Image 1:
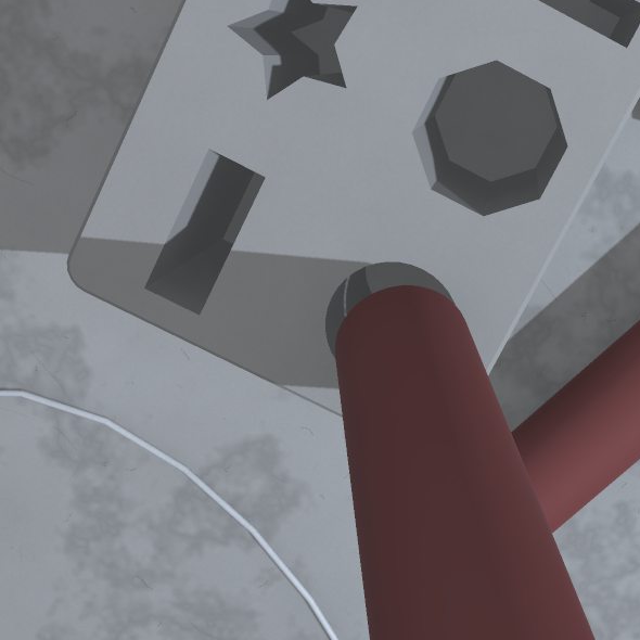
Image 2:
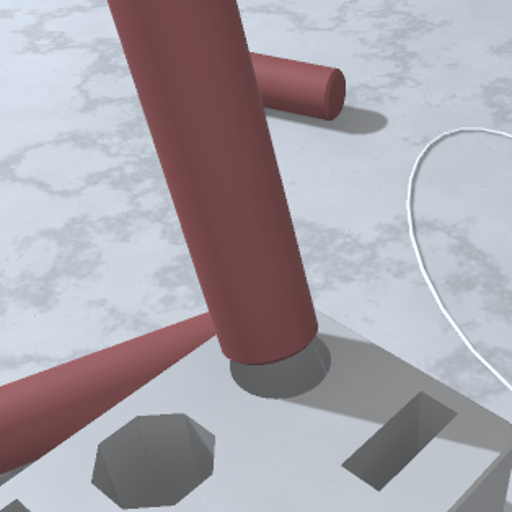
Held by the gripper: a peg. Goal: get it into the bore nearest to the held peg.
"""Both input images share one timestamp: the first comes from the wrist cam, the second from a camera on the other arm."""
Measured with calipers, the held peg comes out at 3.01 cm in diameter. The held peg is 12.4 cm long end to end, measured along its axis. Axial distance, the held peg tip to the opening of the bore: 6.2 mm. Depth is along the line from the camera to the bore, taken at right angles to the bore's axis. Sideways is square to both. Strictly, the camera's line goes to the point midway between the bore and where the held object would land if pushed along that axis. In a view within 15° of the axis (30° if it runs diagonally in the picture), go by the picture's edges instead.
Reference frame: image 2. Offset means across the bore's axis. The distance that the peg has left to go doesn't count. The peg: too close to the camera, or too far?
Too far

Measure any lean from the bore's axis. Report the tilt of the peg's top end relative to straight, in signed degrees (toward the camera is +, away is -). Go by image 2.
-15°

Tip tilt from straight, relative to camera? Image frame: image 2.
15° toward the camera.

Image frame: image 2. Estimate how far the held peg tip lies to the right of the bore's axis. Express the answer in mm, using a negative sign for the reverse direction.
-2.0

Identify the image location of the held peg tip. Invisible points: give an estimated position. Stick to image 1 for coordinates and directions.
(402, 342)

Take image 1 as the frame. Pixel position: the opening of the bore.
(392, 327)

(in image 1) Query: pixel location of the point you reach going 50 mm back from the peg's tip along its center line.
(436, 472)

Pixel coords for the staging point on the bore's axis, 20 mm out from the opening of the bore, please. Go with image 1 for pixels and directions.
(380, 353)

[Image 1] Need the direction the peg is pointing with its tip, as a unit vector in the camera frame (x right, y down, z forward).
[-0.23, -0.37, 0.90]

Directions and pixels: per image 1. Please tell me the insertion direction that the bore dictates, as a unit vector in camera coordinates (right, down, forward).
[0.00, -0.19, 0.98]

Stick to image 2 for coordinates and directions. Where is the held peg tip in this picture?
(271, 342)

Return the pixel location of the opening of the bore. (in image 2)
(280, 361)

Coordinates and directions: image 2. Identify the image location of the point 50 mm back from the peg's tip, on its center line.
(226, 186)

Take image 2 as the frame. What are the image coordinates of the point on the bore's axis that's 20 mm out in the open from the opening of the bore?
(275, 313)

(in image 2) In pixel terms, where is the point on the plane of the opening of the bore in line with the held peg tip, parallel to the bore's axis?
(273, 356)

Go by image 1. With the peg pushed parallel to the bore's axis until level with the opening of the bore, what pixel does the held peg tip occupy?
(405, 334)
